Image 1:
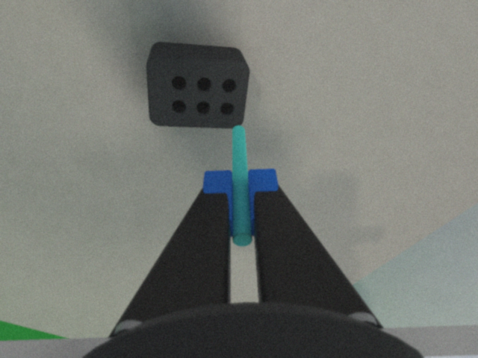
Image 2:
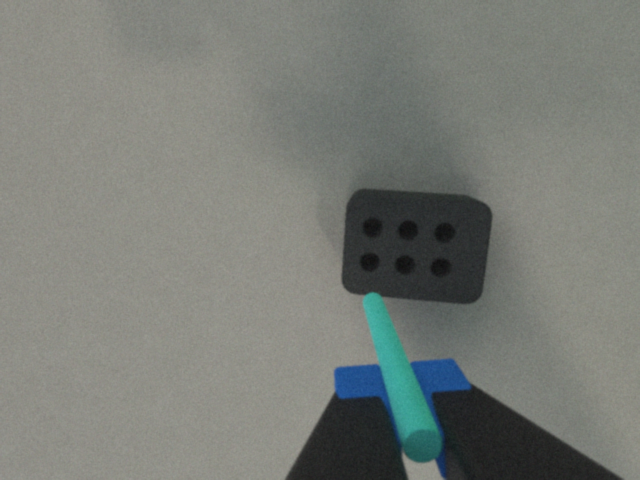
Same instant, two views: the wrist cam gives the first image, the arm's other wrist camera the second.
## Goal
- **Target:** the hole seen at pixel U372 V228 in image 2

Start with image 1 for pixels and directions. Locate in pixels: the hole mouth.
(227, 109)

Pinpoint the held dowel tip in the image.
(238, 130)

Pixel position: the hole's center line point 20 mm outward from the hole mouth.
(230, 124)

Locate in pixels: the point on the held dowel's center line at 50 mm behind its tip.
(241, 206)

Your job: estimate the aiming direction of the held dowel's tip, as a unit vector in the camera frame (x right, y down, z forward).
[-0.02, -0.60, 0.80]

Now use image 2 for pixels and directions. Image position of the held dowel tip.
(372, 302)

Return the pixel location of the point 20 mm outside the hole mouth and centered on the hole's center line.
(372, 237)

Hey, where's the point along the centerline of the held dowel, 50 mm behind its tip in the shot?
(404, 392)

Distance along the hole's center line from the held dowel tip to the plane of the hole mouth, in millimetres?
52 mm

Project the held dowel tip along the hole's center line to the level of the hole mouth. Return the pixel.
(373, 260)

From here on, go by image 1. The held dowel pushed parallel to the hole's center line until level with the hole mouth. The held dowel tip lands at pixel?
(226, 87)

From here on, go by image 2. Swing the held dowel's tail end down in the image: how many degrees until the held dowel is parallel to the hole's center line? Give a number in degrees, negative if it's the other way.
1

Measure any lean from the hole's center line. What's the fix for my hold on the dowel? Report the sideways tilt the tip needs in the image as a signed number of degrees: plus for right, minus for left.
6°

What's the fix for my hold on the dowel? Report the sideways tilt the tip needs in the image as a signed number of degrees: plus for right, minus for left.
6°

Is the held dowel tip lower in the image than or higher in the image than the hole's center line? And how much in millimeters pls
Lower, 13 mm

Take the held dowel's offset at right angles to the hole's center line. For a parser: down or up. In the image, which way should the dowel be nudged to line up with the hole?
up
